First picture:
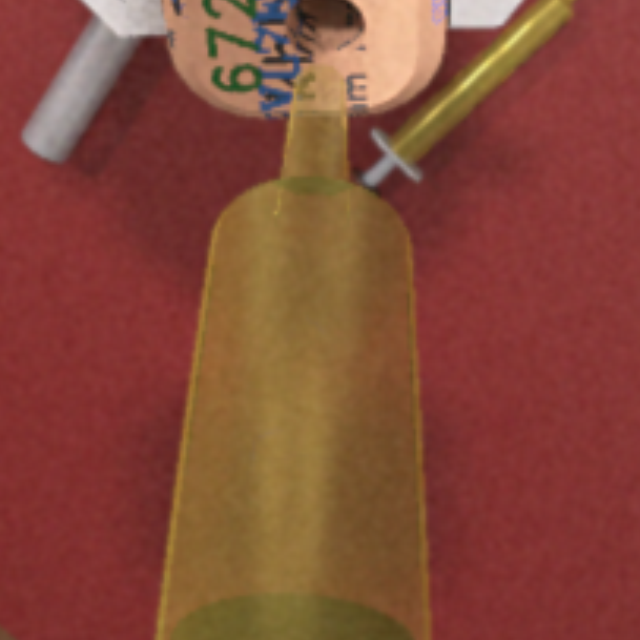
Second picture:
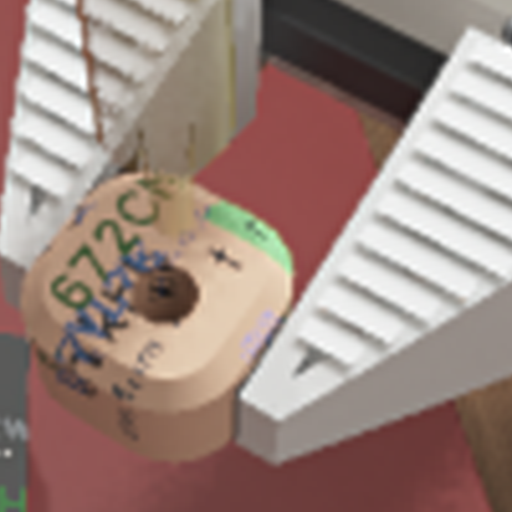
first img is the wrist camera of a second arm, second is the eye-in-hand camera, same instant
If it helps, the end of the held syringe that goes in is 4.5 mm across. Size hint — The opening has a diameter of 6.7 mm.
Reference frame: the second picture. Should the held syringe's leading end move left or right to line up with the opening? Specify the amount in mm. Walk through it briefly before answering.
Tip at (172, 220), opening at (165, 294)
Gap along the axis ≈ 11.9 mm
Pushed straight in, it lands at (178, 277)
Its miss has a component of 15.0 px right
Scale that way ≈ 10.33 px/mm
Offset = 15.0 / 10.33 = 1.5 mm
Answer: Left, 1.5 mm
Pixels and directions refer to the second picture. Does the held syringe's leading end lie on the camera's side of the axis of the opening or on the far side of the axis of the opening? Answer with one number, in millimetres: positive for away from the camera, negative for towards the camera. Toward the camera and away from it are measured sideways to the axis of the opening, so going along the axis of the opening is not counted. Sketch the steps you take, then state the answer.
The second picture: tip at (172, 220), opening at (165, 294)
The first picture: tip at (319, 85), opening at (325, 27)
Let g be the gap along the axis, d the offset away from the second picture's camera, and s the offset to the right in the second picture
s ≈ 1.5 mm
In the second picture it looks 6.7 mm out along the axis: 0.44 g + 0.9 d - 0.01 s = 6.7
In the first picture it looks 4.2 mm out along the axis: 0.51 g - 0.6 d - 0.61 s = 4.2
Solving: g = 11.9 mm, d = 1.6 mm
Answer: 1.6
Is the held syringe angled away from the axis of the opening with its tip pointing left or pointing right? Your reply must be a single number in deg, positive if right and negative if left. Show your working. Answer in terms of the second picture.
Tip at (172, 220)
30 mm back along its center line: (157, 35)
If it were straight, that would be at (154, 35)
The difference has a component of 2.9 px right
At about 12.92 px/mm, that's 2.9 / 12.92 = 0.2 mm
Its rear end leans asin(0.2 / 30) = 0° that way
Answer: 0
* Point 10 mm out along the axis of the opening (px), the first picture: (321, 95)
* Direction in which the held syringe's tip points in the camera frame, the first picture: [0.00, -0.62, 0.79]
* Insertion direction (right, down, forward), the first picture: [0.01, -0.62, 0.78]
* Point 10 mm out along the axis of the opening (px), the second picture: (159, 247)
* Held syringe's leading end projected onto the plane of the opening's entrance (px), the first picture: (324, 4)
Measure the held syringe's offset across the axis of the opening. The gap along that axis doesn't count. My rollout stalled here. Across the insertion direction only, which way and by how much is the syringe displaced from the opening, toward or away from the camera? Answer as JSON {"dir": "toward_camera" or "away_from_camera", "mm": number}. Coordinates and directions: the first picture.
{"dir": "toward_camera", "mm": 2.2}
